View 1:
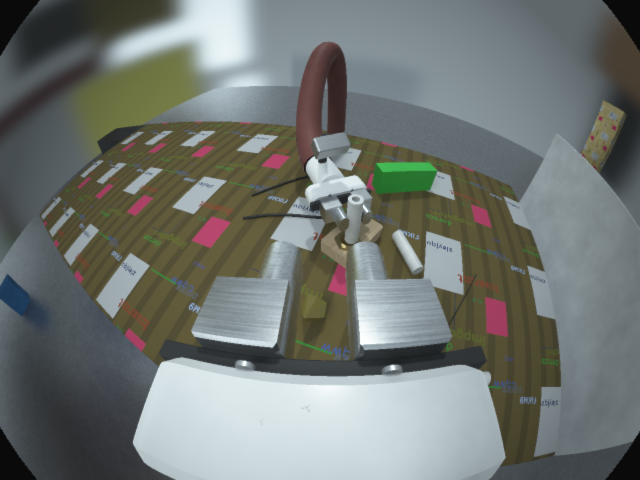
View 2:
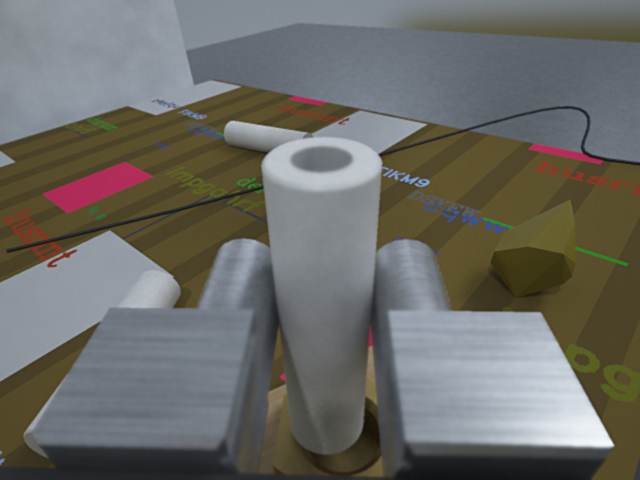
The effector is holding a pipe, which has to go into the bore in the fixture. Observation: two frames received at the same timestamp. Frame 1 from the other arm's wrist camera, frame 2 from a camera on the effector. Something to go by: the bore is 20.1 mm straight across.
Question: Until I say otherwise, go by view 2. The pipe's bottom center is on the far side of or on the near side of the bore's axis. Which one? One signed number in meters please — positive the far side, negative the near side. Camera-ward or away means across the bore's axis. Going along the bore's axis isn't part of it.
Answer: 0.002
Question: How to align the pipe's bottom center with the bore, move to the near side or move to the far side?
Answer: near side
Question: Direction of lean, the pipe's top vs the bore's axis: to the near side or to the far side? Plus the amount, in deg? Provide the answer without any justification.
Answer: 0 degrees
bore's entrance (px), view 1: (348, 239)
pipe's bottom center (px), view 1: (351, 238)
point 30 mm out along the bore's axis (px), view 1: (350, 225)
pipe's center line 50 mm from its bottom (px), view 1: (354, 213)
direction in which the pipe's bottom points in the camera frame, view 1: [0.02, 0.64, 0.77]
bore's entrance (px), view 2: (342, 429)
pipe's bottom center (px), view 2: (326, 417)
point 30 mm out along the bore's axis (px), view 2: (336, 355)
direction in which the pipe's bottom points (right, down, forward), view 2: [0.02, 0.81, 0.58]
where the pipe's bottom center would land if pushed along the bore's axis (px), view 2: (327, 422)
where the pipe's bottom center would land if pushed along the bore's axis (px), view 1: (351, 239)
